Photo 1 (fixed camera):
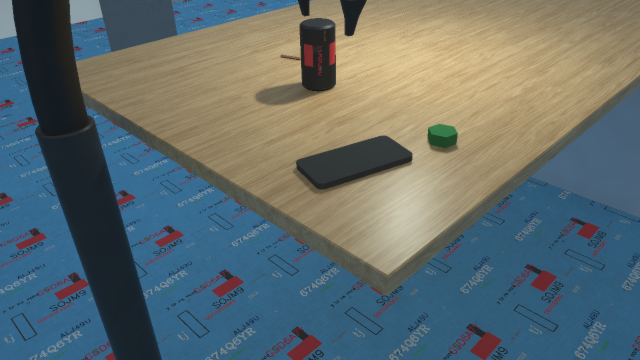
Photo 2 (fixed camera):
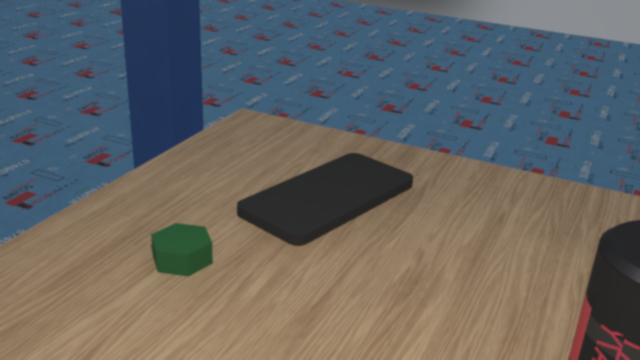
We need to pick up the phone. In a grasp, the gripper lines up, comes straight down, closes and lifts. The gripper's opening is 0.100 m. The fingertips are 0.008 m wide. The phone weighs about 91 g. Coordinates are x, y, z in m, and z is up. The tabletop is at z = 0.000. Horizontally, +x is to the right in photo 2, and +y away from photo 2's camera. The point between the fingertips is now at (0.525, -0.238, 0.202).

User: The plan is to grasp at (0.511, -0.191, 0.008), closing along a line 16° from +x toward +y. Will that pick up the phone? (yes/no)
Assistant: no
